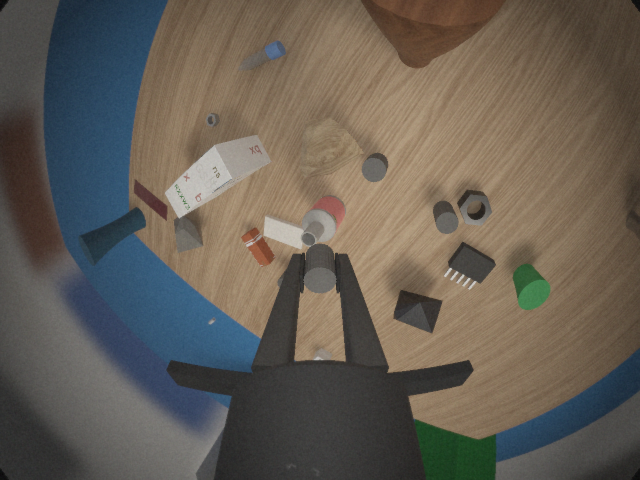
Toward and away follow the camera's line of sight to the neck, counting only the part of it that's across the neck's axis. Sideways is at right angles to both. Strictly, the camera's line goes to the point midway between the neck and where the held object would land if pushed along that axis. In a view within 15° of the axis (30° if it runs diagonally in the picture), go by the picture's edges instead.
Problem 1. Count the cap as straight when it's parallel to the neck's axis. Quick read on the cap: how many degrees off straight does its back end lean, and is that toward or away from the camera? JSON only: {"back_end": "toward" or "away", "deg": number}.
{"back_end": "toward", "deg": 10.7}
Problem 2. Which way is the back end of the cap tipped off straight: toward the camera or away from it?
The back end is tipped toward the camera.
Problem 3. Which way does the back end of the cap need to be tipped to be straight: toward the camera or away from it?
The back end needs to be tipped away from the camera.
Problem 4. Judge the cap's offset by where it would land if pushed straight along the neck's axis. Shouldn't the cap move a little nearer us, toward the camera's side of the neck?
No
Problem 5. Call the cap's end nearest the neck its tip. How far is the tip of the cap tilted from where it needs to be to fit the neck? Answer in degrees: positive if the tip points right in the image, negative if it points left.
-15.2°
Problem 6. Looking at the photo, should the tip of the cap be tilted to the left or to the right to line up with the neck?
To the right.
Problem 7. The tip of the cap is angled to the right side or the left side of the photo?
It is angled to the left side.
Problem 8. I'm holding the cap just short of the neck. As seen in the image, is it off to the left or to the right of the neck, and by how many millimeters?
To the right, 12.8 mm
